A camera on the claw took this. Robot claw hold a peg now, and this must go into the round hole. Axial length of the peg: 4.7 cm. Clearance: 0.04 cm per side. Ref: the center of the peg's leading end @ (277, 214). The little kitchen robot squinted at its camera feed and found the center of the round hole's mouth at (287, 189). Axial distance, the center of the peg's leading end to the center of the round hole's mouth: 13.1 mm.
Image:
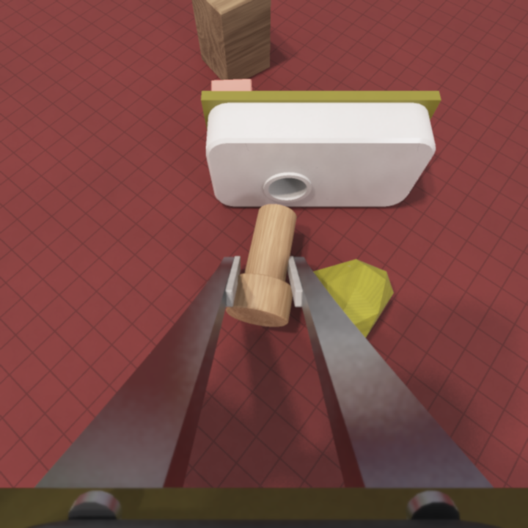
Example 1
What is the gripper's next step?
Tilt the peg's tail end 10.8° to the right, pivoting on its tip. Move the peg 4.8 mm to the right. Then guide it straight in.
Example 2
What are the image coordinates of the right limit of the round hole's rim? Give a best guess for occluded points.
(307, 188)
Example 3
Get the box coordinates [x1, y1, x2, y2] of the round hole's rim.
[268, 177, 307, 199]
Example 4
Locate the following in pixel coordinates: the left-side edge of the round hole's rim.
(268, 190)
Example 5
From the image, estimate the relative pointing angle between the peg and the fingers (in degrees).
51.5°
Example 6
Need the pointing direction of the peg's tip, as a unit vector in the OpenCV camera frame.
[0.19, -0.90, 0.38]
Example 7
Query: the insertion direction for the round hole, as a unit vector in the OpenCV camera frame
[0.00, -0.92, 0.39]
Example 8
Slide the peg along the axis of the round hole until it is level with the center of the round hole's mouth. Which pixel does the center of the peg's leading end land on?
(277, 189)
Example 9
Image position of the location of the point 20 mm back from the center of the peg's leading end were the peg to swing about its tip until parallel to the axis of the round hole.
(278, 256)
